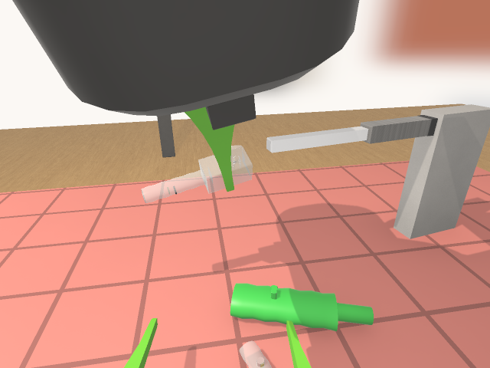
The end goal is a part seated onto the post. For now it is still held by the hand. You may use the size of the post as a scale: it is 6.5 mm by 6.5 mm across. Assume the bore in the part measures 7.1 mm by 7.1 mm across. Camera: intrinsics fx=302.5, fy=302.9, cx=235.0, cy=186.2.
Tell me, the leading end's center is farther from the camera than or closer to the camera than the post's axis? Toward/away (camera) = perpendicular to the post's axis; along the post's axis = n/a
Farther
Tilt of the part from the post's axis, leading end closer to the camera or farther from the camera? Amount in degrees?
3° closer
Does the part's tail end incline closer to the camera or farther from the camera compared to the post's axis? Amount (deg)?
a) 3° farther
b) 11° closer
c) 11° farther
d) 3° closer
a
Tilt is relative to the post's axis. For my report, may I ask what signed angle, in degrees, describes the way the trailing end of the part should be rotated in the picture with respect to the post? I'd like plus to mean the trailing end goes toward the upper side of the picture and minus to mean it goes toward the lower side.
+9°
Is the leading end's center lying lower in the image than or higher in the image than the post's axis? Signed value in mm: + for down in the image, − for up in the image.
8
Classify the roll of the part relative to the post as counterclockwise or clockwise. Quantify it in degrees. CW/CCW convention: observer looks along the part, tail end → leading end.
29° clockwise
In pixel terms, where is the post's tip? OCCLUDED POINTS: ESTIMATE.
(268, 145)
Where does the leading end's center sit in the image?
(247, 162)
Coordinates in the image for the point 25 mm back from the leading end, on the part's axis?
(202, 177)
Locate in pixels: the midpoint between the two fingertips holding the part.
(226, 178)
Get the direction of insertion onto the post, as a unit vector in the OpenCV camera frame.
[0.95, -0.15, 0.27]
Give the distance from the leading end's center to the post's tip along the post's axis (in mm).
12
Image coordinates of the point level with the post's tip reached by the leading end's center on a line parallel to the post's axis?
(268, 160)
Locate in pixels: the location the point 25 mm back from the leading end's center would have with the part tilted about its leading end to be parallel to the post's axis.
(200, 169)
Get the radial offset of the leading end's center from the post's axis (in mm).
8
